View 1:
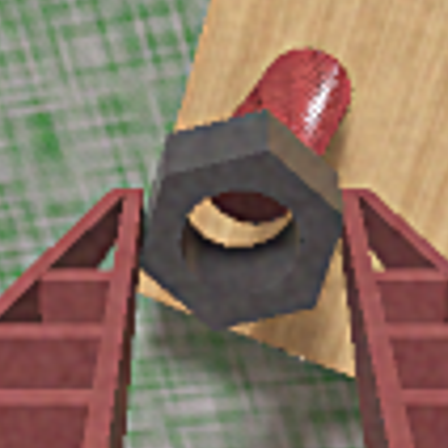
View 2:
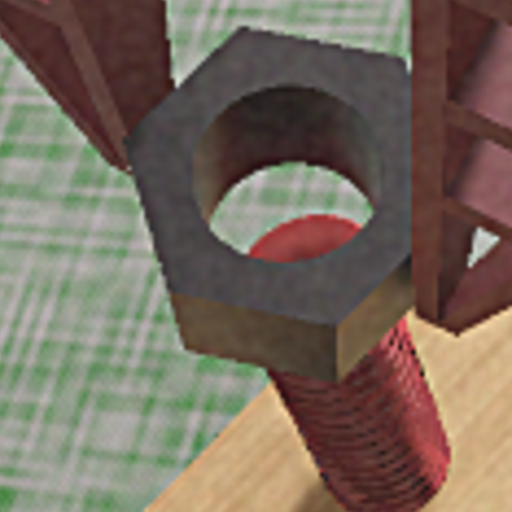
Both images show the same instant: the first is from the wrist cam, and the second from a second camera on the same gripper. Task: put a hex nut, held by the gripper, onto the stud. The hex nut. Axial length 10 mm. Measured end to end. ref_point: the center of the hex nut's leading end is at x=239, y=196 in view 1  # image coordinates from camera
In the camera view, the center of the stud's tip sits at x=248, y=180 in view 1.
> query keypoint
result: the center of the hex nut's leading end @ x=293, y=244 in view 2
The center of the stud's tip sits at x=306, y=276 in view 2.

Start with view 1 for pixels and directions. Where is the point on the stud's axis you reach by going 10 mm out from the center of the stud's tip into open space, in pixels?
x=223, y=217
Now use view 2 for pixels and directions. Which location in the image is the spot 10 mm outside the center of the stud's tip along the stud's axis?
x=270, y=192
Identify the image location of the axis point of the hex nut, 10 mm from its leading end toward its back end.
x=287, y=174
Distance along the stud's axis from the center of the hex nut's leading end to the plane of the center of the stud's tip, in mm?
4.2 mm
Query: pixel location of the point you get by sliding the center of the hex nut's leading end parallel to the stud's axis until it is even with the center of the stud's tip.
x=308, y=278
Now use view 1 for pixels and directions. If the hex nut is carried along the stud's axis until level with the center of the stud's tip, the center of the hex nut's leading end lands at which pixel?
x=249, y=180
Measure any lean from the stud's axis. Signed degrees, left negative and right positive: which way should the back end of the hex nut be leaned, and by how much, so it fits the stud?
-16°
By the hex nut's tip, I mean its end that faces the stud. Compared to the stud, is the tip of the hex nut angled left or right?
Left.
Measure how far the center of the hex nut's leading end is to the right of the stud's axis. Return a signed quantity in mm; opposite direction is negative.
+0.2
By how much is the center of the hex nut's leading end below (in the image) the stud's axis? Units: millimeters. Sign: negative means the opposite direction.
+0.1
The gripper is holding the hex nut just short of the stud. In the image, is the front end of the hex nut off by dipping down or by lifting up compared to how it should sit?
up
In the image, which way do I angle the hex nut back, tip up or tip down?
Tip down
